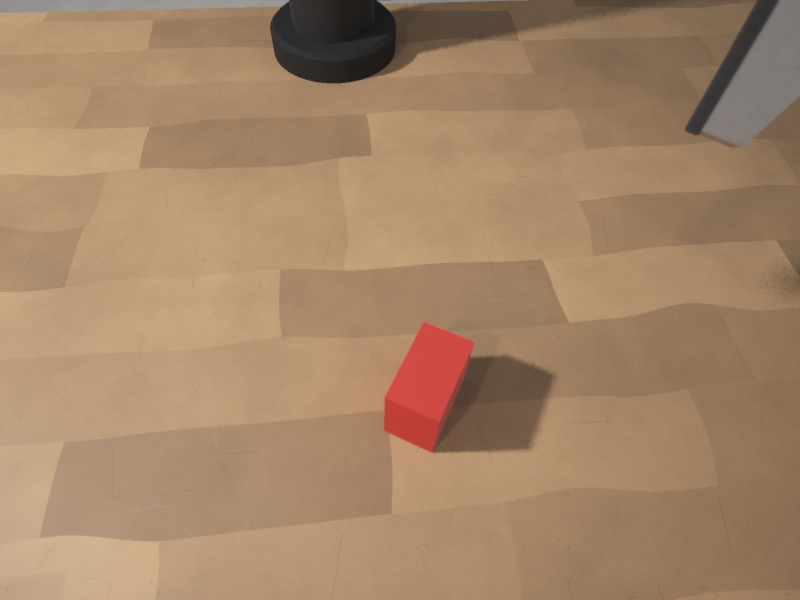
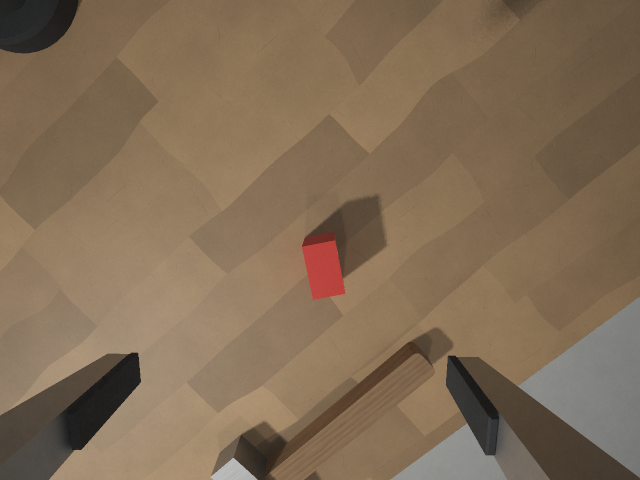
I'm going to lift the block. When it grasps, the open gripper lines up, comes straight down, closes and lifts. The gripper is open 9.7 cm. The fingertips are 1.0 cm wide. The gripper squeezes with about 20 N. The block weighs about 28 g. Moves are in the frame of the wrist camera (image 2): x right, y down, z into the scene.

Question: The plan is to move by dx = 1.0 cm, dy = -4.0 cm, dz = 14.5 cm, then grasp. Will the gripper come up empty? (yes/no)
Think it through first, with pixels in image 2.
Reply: Open fingertips: [253, 241] and [389, 241]
Their height above the table: 2.1 cm
Way in: clear.
The fingers overlap it by 1.5 cm from their tips.
Width at the pads: 2.3 cm
Once gripped, the pads press on it about 5° from head-on.
Weight: about 28 g
Center of mass: [323, 264], 1.7 cm horizontally from the middle of where it's gripped
The pads can hold that.
Answer: no

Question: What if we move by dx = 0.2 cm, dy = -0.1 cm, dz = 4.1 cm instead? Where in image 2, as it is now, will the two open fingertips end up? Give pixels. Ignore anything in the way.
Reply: [192, 332] and [417, 334]

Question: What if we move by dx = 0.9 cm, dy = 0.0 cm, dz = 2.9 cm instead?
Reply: [198, 341] and [444, 344]

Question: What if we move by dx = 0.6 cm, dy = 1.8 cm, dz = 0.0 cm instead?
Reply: [158, 422] and [464, 425]

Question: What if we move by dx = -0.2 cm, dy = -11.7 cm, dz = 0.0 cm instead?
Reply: [133, 1] and [438, 0]

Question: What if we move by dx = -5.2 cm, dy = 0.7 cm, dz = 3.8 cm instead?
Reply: [61, 352] and [291, 354]

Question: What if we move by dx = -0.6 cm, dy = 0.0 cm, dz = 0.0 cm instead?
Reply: [120, 367] and [425, 370]

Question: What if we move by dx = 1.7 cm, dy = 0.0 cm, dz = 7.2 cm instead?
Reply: [241, 319] and [430, 320]
